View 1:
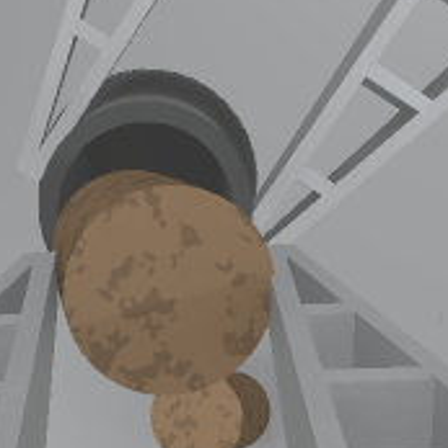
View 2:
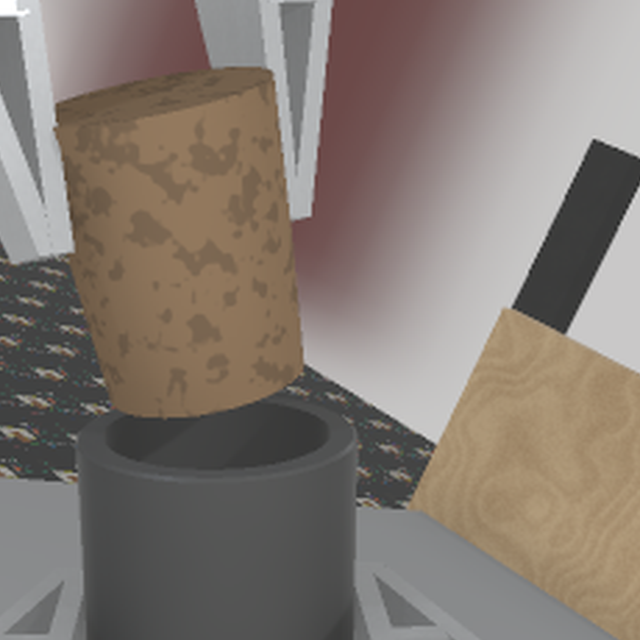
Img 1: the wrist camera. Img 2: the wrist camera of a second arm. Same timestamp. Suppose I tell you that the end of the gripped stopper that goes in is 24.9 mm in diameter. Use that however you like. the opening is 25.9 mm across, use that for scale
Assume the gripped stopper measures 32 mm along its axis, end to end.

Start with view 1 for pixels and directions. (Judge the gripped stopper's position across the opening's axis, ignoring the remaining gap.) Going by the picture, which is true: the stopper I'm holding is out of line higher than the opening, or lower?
lower

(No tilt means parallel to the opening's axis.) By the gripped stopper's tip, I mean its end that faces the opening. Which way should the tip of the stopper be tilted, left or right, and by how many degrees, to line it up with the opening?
Right, 10 degrees

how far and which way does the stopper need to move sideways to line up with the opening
2.1 mm right

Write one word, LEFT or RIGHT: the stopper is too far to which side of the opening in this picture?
LEFT

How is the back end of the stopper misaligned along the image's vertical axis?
Tilted down
